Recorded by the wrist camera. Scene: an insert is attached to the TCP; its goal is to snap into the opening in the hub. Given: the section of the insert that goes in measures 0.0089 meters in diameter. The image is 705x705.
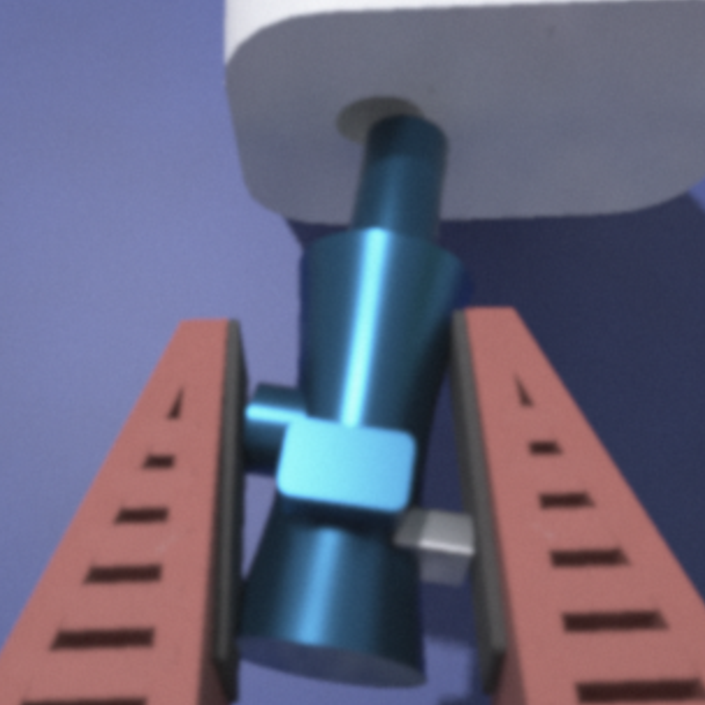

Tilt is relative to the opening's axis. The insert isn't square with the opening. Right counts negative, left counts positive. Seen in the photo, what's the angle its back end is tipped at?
10.8°
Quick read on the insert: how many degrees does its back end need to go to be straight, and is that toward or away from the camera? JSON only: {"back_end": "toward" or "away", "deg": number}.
{"back_end": "away", "deg": 4.6}
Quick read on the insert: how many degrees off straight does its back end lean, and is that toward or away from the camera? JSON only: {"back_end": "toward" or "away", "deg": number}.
{"back_end": "toward", "deg": 4.6}
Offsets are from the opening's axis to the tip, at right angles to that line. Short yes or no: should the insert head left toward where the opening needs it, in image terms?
Yes
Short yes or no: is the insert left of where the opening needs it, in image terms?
No
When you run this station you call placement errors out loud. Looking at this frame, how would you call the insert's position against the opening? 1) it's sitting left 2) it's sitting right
2
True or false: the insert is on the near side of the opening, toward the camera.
False
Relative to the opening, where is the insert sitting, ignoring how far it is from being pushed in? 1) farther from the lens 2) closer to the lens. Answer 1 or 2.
1
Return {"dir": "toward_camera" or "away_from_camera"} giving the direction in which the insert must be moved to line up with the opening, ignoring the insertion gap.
{"dir": "toward_camera"}
